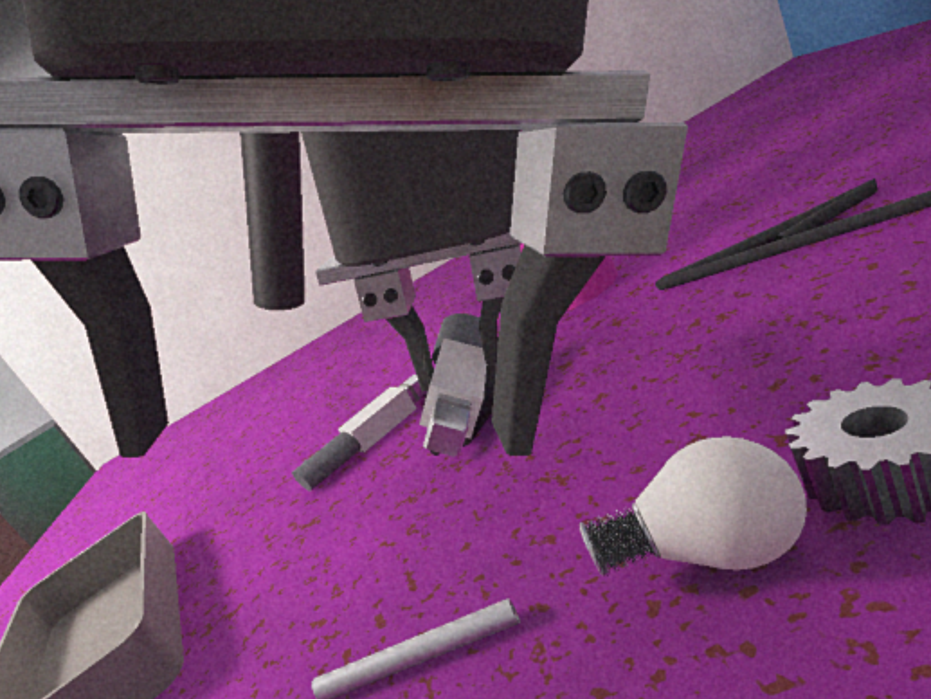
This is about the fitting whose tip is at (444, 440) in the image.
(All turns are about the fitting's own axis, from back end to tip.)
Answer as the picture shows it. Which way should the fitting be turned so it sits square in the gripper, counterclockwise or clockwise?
Counterclockwise
